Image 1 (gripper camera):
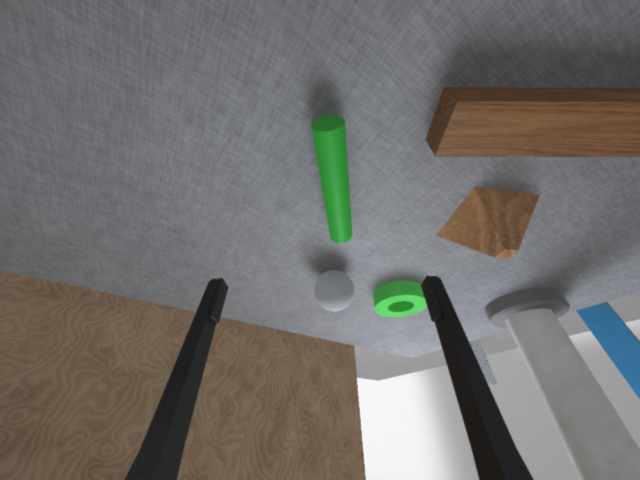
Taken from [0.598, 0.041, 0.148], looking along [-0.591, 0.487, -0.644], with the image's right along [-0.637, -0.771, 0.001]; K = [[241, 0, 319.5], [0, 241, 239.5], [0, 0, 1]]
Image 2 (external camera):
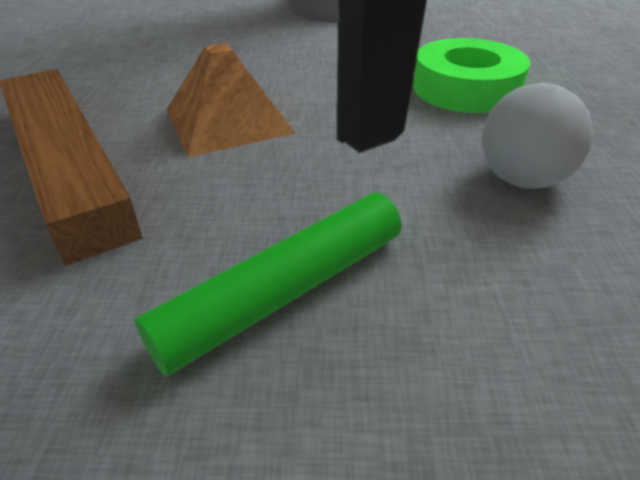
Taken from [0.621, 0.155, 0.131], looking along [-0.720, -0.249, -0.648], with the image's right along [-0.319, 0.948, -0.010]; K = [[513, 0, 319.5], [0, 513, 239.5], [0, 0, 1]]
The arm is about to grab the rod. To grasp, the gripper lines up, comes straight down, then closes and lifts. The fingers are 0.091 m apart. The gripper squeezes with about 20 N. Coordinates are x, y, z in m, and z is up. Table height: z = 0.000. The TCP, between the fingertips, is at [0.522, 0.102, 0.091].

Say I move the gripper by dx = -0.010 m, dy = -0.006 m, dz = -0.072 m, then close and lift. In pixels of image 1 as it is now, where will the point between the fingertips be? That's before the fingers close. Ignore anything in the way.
[339, 189]

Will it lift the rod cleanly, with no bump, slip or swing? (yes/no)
no

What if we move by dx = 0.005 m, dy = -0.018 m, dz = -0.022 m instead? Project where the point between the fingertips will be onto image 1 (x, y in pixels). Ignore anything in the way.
[346, 223]

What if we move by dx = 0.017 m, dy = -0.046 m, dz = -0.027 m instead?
[385, 168]
